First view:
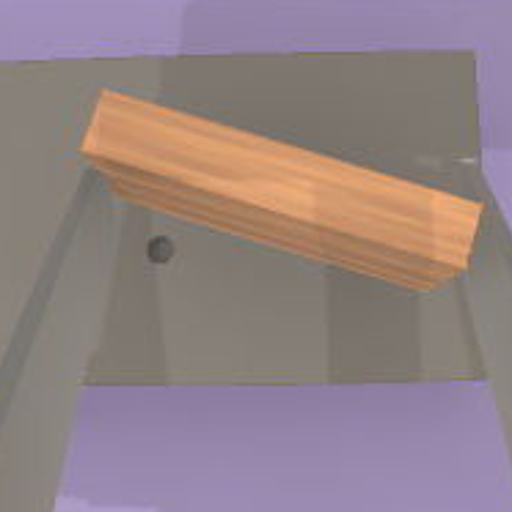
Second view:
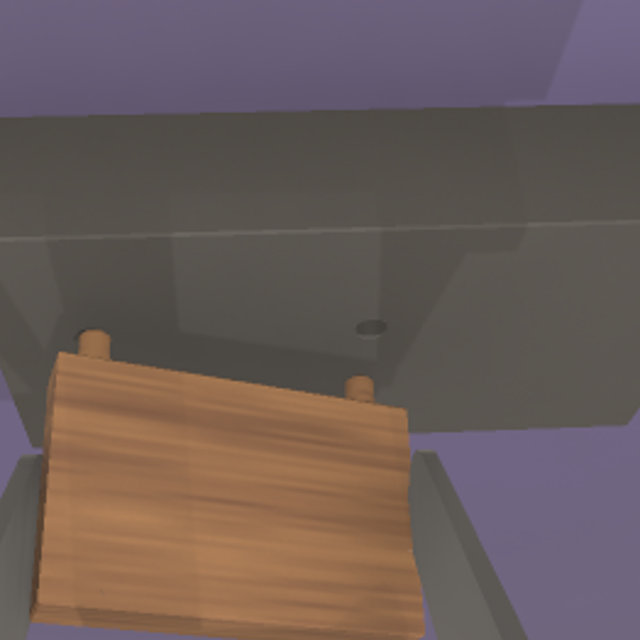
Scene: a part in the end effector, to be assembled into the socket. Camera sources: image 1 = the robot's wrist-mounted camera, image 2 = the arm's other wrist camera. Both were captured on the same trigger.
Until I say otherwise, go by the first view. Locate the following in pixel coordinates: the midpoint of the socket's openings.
(280, 248)
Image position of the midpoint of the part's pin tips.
(279, 226)
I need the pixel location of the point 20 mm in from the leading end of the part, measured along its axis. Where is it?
(280, 207)
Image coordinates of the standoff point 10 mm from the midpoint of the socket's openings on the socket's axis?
(278, 240)
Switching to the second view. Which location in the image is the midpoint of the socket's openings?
(232, 333)
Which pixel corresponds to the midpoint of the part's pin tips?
(232, 358)
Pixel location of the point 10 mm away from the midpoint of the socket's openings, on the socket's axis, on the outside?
(235, 390)
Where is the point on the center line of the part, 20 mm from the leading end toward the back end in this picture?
(232, 474)
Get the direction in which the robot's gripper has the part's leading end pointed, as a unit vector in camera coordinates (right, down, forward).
[-0.02, -0.90, 0.43]
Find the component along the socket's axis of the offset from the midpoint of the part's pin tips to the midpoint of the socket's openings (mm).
2.3
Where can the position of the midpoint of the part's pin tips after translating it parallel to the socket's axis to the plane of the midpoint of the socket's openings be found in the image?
(232, 346)
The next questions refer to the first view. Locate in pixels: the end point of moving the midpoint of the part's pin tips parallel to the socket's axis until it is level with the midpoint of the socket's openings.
(280, 228)
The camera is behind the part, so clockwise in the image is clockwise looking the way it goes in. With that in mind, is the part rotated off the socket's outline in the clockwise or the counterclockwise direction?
It's rotated off in the clockwise direction.
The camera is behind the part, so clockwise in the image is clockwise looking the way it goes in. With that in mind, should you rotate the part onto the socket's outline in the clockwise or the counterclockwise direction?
Rotate it in the counterclockwise direction.
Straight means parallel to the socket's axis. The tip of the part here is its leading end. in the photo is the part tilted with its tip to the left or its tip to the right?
left
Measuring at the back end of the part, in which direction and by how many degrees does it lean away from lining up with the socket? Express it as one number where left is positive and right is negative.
-2°
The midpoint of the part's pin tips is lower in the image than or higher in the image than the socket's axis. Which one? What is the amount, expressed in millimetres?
3.6 mm higher
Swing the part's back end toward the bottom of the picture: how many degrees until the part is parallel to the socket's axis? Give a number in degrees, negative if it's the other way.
0
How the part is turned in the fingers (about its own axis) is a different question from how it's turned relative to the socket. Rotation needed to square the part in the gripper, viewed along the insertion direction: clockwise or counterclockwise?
Counterclockwise
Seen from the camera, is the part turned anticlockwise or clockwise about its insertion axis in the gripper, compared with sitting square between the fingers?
Clockwise
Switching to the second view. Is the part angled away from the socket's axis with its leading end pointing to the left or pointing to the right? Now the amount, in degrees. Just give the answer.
2° right
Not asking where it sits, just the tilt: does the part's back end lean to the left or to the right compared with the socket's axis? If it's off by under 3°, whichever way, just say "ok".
ok
